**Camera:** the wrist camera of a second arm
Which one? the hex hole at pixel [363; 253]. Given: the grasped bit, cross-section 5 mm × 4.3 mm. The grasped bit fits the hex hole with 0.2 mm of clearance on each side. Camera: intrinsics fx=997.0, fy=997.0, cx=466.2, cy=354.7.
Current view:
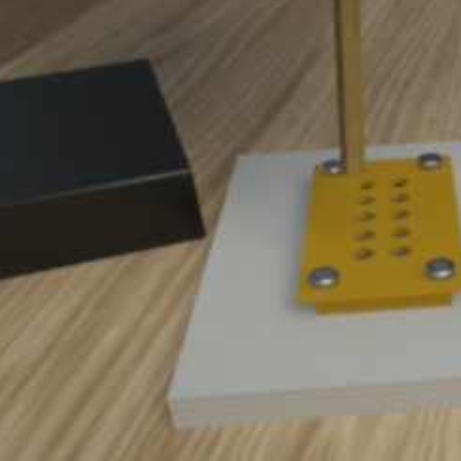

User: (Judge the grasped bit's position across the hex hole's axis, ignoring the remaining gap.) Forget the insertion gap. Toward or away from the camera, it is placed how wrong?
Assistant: Too much toward the camera
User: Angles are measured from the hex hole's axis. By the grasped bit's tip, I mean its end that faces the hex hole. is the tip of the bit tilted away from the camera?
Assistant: no
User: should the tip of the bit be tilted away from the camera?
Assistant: yes
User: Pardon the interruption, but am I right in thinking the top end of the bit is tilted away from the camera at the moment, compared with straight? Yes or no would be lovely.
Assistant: Yes
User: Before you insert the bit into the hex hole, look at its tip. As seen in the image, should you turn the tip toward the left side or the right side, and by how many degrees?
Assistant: The right side, 4 degrees
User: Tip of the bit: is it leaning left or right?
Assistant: Left.
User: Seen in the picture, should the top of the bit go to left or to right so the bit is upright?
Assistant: left
